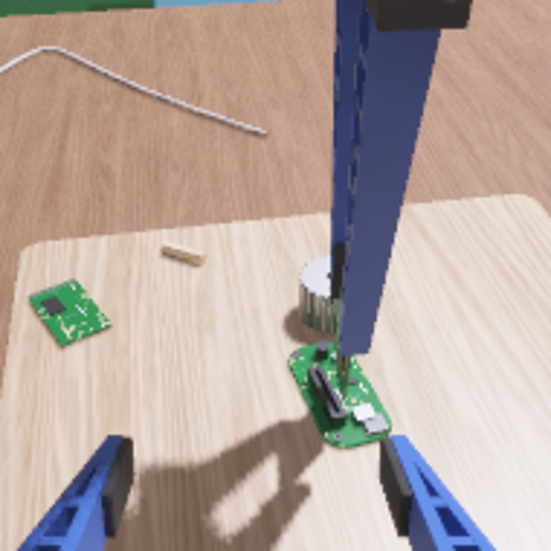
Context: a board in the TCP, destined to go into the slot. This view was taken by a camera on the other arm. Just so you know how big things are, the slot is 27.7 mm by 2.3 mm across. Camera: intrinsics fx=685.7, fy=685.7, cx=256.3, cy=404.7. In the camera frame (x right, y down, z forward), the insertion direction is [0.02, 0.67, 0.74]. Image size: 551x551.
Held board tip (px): (339, 377)
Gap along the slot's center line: 12 mm
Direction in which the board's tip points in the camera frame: [0.01, 0.66, 0.75]
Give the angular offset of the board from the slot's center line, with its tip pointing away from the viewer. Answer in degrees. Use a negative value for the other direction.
1
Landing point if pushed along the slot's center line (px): (337, 396)
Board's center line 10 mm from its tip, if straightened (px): (341, 360)
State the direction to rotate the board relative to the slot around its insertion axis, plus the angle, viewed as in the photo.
counterclockwise, 15°
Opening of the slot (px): (327, 390)
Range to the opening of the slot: 30.2 cm
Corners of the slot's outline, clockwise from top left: (314, 370), (318, 368), (341, 412), (336, 413)
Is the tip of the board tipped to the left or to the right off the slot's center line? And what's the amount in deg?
1° left
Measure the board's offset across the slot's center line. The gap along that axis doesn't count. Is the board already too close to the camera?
Yes
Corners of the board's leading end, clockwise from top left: (334, 355), (338, 355), (345, 401), (341, 401)
